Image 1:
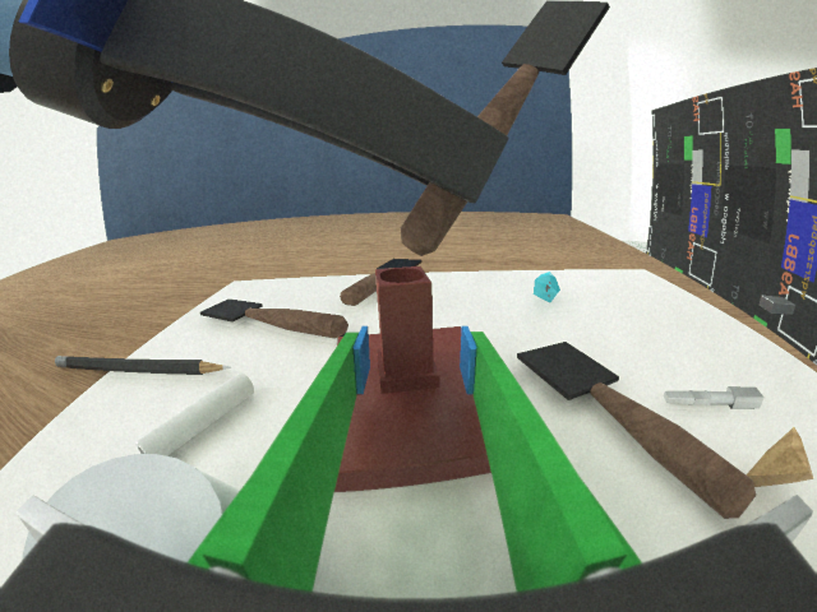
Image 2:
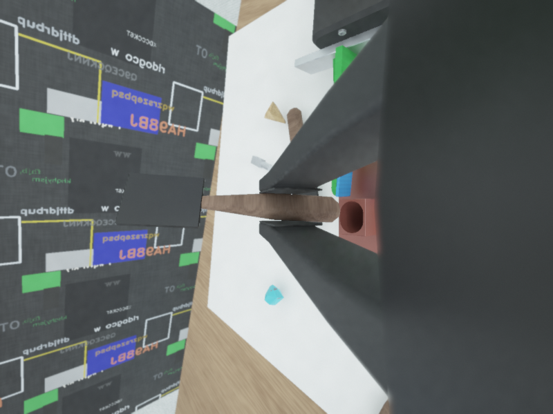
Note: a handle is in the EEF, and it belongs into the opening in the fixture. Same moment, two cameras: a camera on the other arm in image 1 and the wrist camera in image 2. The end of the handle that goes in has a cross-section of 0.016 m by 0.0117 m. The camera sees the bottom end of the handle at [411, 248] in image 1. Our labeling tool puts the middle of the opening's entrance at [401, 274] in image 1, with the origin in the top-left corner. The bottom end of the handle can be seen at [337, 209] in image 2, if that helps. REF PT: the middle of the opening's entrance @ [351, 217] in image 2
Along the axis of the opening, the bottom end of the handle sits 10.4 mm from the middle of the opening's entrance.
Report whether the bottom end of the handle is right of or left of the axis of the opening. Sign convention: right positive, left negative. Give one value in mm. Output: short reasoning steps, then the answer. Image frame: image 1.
Leading end at [411, 248], opening at [401, 274]
Gap along the axis ≈ 10.4 mm
Pushed straight in, it lands at [412, 277]
Its miss has a component of 11.1 px right
Scale that way ≈ 2.77 px/mm
Offset = 11.1 / 2.77 = 4.0 mm
Answer: 4.0
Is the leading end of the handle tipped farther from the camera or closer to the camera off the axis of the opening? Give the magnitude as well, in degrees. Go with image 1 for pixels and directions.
closer, 1 deg
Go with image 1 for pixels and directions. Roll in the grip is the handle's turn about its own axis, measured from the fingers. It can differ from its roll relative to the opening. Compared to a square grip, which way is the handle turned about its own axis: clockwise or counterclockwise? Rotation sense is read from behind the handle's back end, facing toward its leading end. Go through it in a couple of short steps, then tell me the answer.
Across its leading end, its midline runs from [404, 245] to [418, 252]
Square in the fingers, that would run from [403, 243] to [420, 253]
So it's rolled about 27° counterclockwise
Answer: counterclockwise
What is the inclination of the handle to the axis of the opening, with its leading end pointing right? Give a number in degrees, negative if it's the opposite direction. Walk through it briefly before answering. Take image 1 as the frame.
Leading end at [411, 248]
50 mm back along its center line: [489, 129]
If it were straight, that would be at [406, 104]
The difference has a component of 83.3 px right
At about 2.96 px/mm, that's 83.3 / 2.96 = 28.1 mm
Its back end leans asin(28.1 / 50) = 34° that way, so its leading end points left
Answer: -34
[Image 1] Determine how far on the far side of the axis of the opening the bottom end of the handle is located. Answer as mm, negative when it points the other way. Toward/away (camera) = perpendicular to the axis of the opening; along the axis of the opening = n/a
-4.1
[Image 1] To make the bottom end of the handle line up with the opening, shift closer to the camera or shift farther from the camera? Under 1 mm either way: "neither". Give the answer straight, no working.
farther
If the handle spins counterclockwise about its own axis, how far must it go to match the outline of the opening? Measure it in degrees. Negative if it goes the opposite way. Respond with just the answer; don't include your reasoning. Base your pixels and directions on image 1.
-26
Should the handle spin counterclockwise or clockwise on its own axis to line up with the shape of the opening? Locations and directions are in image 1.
clockwise
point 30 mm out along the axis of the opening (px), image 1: [397, 192]
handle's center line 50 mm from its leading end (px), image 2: [254, 205]
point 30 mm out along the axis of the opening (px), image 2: [323, 218]
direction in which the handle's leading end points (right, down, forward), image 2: [0.98, 0.06, 0.17]
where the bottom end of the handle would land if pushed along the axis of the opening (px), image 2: [346, 209]
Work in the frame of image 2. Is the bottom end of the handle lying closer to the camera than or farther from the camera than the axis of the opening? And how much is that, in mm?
farther, 3.3 mm
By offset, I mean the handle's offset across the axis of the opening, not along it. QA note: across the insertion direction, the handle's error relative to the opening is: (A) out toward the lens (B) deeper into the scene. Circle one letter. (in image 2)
B
